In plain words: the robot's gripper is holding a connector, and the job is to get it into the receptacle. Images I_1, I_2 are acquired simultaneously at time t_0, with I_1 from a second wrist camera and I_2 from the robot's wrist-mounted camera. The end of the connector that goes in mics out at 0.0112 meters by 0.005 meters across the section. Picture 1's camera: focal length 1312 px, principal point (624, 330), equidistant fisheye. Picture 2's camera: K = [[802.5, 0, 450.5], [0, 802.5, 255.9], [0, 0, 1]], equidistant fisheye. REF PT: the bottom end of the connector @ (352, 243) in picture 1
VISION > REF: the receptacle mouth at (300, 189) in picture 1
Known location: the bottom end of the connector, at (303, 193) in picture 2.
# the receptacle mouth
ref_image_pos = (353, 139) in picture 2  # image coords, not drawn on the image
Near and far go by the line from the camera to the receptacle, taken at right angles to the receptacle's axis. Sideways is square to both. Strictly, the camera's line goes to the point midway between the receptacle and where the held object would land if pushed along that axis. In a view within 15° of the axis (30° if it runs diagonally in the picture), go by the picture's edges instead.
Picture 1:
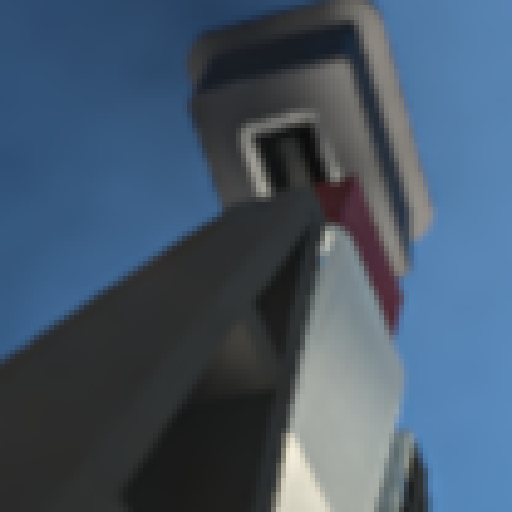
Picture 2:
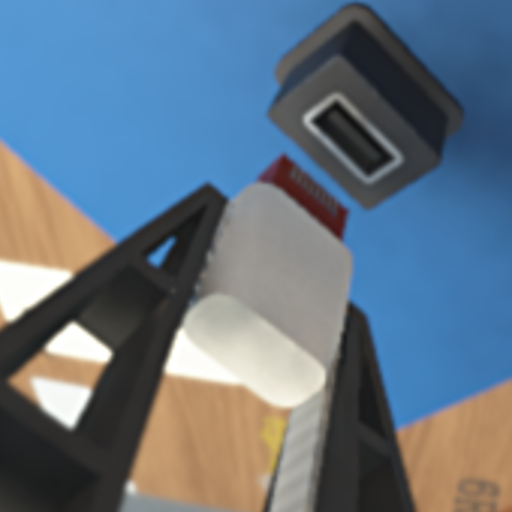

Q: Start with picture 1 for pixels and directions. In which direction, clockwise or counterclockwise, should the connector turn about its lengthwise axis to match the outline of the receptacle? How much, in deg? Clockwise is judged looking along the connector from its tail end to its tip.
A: 3 degrees clockwise
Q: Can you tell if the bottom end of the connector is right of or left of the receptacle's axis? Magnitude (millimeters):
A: 4.7 mm right
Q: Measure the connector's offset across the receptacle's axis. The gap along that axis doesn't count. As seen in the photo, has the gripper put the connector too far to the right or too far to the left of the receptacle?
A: It has put it too far to the right.
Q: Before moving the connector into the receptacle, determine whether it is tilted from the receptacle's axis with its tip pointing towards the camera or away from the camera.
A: Towards
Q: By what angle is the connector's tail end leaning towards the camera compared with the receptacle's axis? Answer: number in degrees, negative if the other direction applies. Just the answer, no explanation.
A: -6
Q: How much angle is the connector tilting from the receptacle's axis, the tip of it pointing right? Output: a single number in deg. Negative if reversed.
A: 7
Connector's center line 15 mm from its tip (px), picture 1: (313, 353)
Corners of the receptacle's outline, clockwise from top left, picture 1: (249, 134), (312, 118), (350, 243), (289, 258)
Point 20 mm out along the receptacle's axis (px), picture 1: (278, 300)
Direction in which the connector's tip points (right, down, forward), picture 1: [0.00, -0.55, 0.84]
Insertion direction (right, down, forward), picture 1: [-0.14, -0.48, 0.87]
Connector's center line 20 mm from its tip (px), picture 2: (274, 286)
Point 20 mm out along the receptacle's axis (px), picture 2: (319, 235)
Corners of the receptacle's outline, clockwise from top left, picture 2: (308, 120), (337, 98), (397, 158), (367, 178)
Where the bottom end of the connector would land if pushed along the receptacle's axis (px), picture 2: (321, 149)
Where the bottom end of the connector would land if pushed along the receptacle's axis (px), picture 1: (357, 192)
